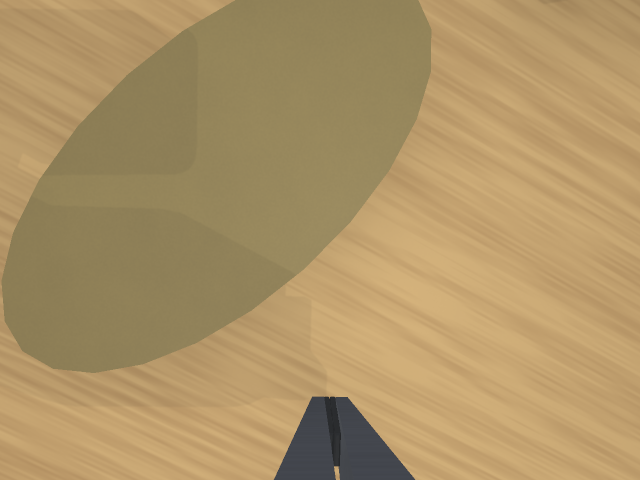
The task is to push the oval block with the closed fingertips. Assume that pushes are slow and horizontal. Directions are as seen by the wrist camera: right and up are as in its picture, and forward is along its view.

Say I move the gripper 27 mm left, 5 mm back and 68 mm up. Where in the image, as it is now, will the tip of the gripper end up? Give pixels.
[250, 221]

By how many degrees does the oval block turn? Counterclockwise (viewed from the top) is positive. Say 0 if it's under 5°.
0

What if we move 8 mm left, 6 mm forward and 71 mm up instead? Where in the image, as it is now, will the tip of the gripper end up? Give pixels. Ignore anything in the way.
[307, 213]

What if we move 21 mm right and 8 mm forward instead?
[382, 398]

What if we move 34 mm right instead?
[422, 410]

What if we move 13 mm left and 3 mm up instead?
[292, 401]

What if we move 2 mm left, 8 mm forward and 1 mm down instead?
[323, 401]
